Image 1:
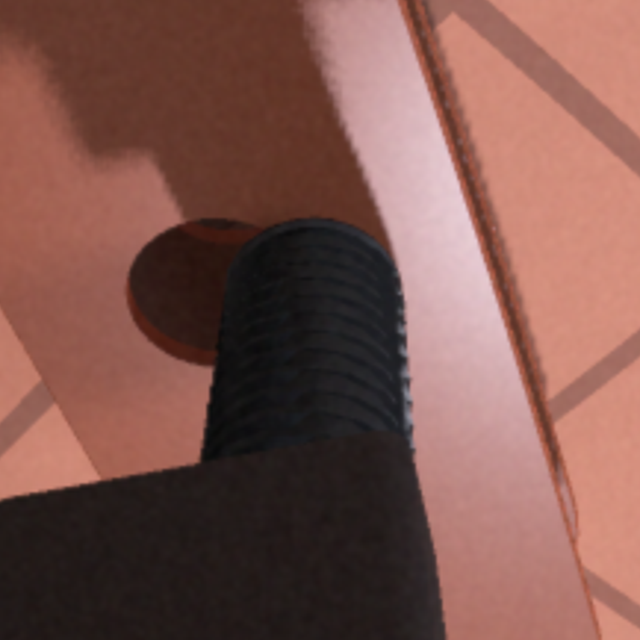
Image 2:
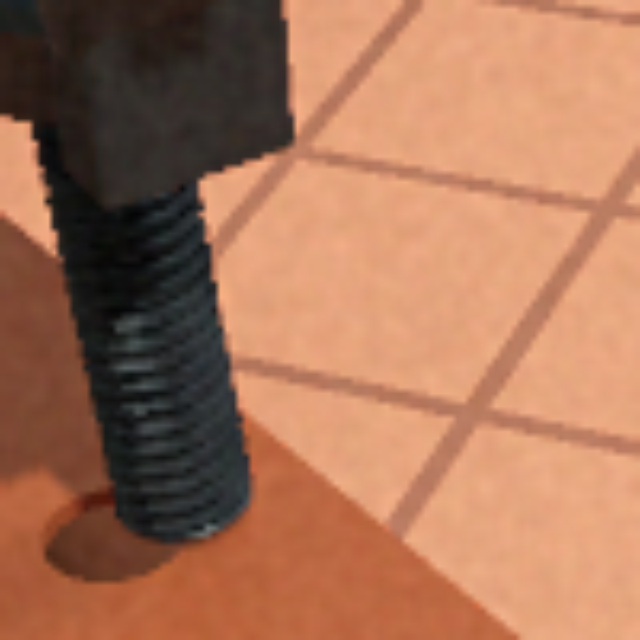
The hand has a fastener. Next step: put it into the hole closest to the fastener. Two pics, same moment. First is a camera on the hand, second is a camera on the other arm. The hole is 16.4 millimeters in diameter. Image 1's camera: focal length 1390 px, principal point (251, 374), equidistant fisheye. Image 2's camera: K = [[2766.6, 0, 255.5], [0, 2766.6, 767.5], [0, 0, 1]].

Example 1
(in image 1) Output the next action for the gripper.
Tilt the fastener's back end 5° away from the camera, pivoting on its tip. Shift the fastener 8.5 mm left and 1.3 mm away from the camera. Then slide it straight in.
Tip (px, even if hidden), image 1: (314, 292)
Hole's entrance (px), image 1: (217, 296)
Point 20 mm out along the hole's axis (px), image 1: (205, 448)
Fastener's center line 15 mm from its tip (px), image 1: (310, 391)
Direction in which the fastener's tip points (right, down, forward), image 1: [0.06, -0.56, 0.83]
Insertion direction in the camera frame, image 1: [0.03, -0.63, 0.77]
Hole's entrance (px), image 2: (114, 533)
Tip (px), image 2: (185, 504)
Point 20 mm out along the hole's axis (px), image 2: (89, 388)
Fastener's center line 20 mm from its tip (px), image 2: (154, 350)
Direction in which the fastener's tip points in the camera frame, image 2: [0.15, 0.76, 0.64]
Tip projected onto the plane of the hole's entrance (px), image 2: (186, 510)
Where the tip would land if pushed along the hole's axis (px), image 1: (314, 287)
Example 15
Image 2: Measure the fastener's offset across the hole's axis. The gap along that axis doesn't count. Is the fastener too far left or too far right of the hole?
right
